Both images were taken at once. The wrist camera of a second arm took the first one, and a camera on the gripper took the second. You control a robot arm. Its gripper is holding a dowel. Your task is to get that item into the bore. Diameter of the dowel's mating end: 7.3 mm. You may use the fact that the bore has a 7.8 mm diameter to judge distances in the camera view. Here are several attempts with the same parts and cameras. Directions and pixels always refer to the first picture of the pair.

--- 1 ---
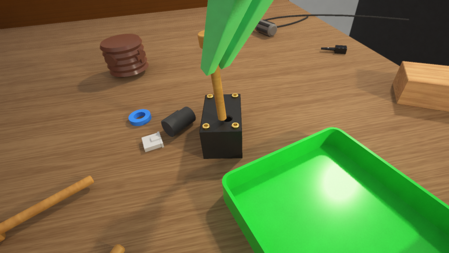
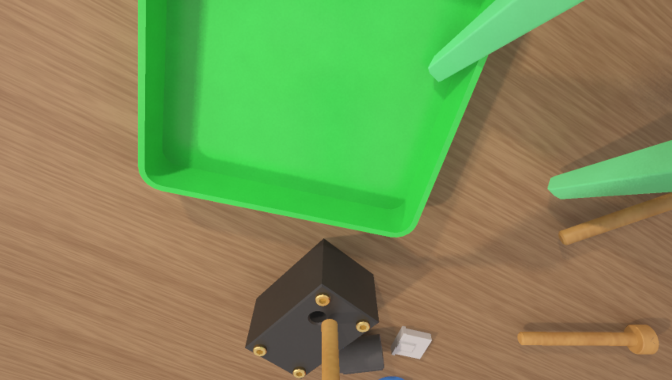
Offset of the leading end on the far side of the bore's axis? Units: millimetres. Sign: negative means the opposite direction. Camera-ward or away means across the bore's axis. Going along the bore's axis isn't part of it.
-3.0
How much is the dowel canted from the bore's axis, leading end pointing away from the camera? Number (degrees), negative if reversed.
-1
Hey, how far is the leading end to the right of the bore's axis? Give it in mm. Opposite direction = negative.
-4.4
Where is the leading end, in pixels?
(222, 118)
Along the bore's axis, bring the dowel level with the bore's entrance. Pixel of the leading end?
(222, 121)

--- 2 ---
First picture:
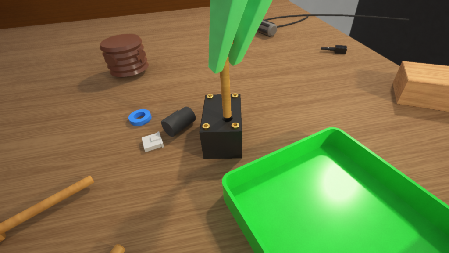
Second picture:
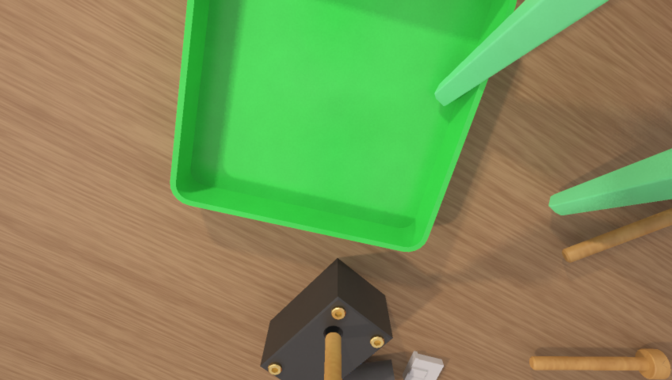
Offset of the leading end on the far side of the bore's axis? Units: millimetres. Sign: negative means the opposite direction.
0.0
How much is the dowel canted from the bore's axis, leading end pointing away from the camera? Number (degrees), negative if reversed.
0
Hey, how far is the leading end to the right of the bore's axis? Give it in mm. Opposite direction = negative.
0.0
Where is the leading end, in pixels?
(227, 116)
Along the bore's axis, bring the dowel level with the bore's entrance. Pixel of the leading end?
(227, 118)

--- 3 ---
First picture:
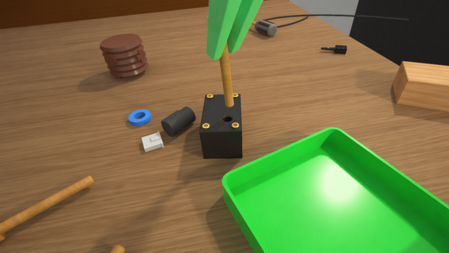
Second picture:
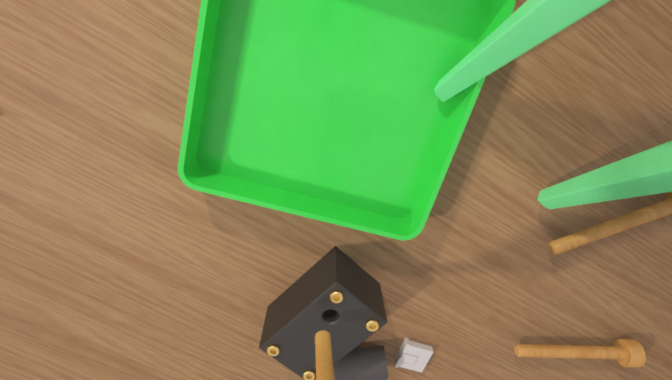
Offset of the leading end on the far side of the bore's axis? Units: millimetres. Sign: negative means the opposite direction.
2.7
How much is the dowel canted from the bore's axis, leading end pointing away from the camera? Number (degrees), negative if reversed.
1
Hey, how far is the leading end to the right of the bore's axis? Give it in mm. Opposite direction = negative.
2.7
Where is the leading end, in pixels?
(229, 105)
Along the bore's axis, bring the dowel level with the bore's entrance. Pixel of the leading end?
(230, 116)

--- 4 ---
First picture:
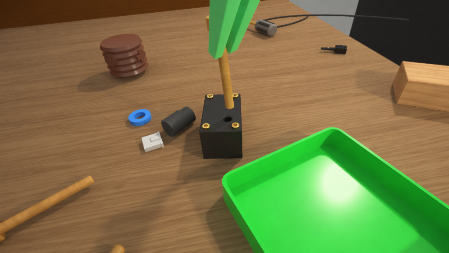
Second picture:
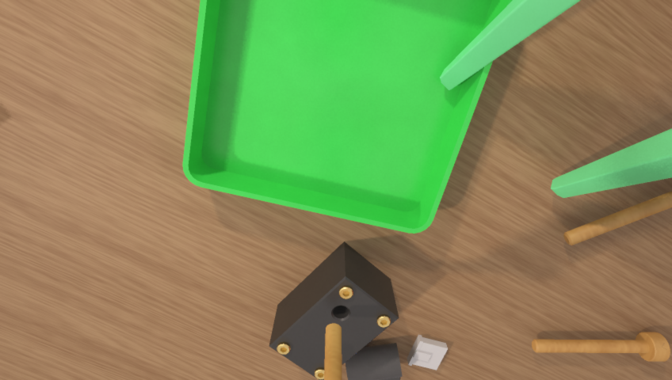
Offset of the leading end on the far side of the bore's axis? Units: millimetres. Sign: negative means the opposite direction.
2.1
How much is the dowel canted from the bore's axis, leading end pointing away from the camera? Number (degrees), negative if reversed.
-6
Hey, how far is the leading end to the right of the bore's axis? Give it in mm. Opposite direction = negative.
2.8
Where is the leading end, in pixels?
(230, 107)
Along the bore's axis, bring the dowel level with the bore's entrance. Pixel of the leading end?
(230, 116)
